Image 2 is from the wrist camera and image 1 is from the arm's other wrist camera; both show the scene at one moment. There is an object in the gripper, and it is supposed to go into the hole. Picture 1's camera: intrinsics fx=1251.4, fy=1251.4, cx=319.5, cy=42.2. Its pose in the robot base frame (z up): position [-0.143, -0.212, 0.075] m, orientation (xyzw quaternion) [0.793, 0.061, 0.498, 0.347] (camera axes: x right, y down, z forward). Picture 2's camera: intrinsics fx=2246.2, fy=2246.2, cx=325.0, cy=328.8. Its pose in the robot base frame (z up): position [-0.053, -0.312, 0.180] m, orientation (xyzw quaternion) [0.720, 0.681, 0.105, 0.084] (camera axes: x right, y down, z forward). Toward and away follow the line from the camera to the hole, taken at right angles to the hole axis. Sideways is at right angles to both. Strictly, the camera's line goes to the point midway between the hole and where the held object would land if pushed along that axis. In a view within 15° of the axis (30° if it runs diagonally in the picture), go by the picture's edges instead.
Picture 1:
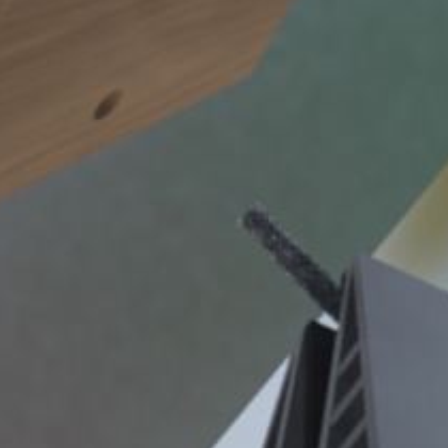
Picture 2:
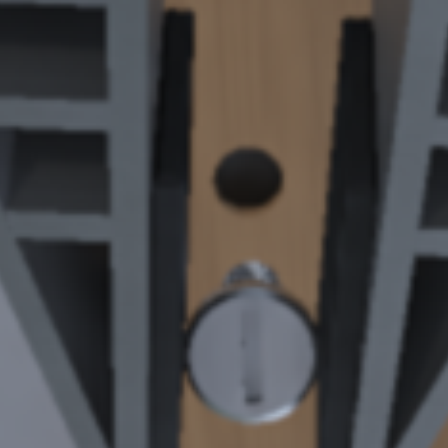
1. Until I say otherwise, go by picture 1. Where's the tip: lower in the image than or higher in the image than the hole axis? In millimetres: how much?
1.4 mm higher
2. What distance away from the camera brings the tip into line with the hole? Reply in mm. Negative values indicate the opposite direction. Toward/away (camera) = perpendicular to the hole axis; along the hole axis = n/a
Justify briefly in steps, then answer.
Tip at [248, 214], hole at [108, 104]
Gap along the axis ≈ 23.9 mm
Pushed straight in, it lands at [119, 100]
Its miss has a component of 5.0 px away from the camera
Scale that way ≈ 2.63 px/mm
Offset = 5.0 / 2.63 = 1.9 mm
Final answer: -1.9
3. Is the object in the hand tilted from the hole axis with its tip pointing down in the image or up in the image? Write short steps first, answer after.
Tip at [248, 214]
10 mm back along its center line: [301, 267]
If it were straight, that would be at [305, 264]
The difference has a component of 4.5 px down in the image
At about 7.88 px/mm, that's 4.5 / 7.88 = 0.6 mm
Its tail end leans asin(0.6 / 10) = 3° that way, so its tip points up in the image
Final answer: Up
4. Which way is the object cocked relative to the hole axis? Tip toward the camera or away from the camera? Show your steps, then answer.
If it were straight, the object would be seen about 77° from end-on
It's seen about 73° from end-on
Its tail end leans 77 - 73 = 4° toward the camera, so its tip points away from the camera
Final answer: Away
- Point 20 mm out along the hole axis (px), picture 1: [216, 201]
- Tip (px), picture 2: [250, 290]
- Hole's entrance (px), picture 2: [248, 181]
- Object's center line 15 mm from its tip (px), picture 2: [251, 330]
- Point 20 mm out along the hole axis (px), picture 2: [249, 241]
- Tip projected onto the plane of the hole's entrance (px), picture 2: [249, 212]
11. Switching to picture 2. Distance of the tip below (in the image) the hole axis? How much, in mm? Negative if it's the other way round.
2.4
